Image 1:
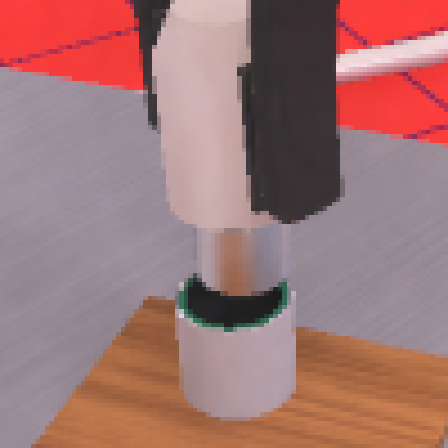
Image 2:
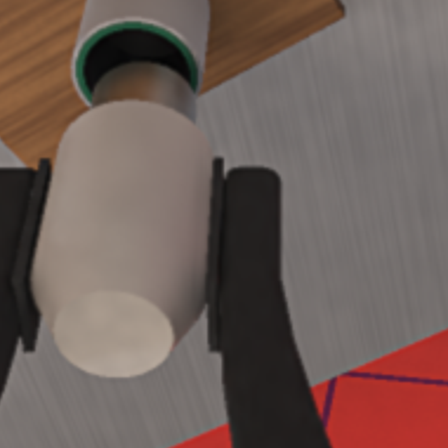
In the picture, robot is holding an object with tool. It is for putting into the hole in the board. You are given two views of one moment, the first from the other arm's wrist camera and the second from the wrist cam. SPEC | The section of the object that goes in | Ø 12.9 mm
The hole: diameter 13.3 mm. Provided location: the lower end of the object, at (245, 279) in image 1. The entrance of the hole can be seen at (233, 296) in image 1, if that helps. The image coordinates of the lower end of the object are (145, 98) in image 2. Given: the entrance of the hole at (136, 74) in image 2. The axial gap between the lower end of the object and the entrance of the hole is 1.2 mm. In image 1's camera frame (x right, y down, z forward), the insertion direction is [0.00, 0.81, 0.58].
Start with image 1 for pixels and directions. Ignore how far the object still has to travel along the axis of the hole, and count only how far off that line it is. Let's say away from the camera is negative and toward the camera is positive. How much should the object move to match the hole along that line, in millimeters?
+2 mm
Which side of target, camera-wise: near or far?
Far.
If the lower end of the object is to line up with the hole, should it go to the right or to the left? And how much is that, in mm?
2 mm left
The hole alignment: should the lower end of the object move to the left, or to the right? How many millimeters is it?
2 mm left
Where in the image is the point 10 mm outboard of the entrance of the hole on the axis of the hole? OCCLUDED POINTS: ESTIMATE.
(229, 236)
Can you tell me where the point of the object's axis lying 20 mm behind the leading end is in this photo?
(233, 154)
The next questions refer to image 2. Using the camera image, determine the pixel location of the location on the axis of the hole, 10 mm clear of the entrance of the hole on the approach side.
(128, 122)
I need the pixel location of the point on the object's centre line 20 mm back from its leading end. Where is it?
(131, 198)
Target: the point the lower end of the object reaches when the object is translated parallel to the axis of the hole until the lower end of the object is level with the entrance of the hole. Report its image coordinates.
(146, 92)
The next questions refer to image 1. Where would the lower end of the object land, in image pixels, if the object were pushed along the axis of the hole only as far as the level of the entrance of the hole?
(246, 286)
